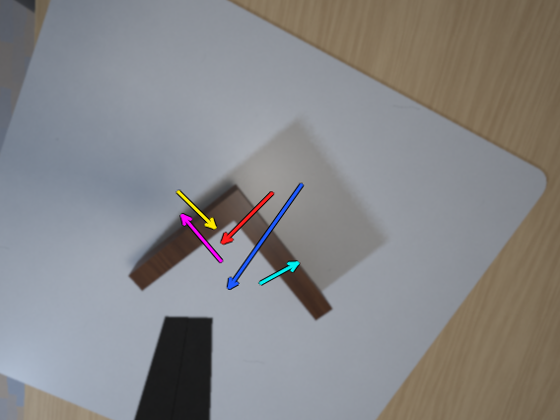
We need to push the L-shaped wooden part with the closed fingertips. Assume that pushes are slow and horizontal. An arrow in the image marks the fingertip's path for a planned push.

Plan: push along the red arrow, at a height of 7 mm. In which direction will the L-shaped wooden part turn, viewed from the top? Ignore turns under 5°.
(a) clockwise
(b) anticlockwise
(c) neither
b
